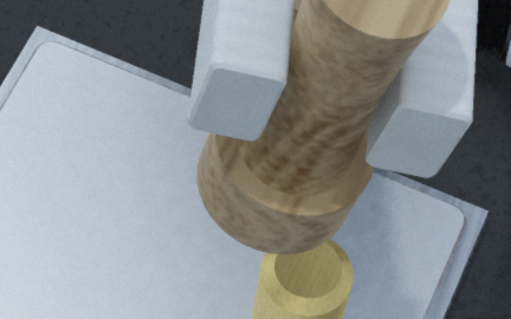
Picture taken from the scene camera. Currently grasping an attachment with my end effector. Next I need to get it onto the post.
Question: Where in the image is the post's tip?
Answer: (308, 267)
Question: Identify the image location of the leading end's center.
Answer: (274, 183)
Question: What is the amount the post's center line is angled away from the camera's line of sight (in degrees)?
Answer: 27 degrees
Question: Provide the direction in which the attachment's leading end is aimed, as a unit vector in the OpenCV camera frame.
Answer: [-0.22, 0.45, 0.87]
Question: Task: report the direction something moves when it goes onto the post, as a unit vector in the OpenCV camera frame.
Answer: [-0.07, 0.47, 0.88]
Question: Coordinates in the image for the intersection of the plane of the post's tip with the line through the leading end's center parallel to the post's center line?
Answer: (261, 252)
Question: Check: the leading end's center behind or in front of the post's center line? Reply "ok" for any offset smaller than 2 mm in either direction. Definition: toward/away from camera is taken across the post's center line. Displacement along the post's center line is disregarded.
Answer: ok
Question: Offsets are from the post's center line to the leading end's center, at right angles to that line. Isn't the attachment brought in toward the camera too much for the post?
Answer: No
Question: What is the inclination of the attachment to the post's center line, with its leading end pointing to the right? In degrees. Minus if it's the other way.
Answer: -9
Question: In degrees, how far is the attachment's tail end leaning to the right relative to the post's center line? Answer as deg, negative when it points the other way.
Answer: 9
